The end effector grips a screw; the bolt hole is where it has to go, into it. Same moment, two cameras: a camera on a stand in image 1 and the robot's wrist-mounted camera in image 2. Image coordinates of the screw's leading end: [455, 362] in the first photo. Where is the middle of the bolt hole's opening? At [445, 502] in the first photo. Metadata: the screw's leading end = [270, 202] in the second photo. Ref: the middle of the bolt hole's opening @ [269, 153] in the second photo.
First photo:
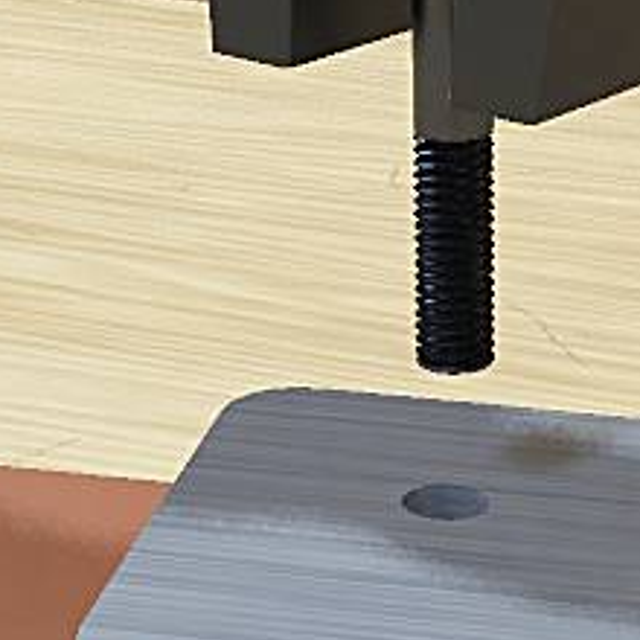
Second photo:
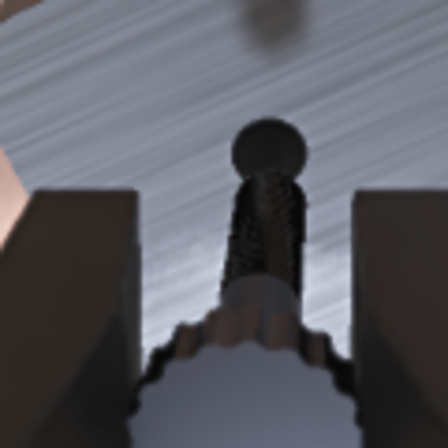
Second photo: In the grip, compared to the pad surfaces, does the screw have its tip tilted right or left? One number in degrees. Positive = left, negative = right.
-3

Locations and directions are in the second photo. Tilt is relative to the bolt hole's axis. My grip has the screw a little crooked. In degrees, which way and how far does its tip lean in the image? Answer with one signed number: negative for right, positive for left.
-3°

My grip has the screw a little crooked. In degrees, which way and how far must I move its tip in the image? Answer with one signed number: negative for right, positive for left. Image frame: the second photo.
3°

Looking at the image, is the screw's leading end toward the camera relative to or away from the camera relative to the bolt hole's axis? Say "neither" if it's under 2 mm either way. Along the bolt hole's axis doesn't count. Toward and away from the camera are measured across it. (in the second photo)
neither
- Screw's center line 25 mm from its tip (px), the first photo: [452, 31]
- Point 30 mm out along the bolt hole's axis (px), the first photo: [459, 118]
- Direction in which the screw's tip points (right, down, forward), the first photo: [0.00, 0.94, 0.34]
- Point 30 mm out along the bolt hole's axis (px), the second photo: [272, 329]
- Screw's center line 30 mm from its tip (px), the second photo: [249, 409]
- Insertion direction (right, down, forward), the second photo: [0.00, -0.25, 0.97]
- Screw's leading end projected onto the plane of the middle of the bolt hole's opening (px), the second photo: [269, 147]
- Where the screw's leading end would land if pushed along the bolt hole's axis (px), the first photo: [450, 499]

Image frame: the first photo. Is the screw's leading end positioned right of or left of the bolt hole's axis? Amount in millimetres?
Right, 0.3 mm
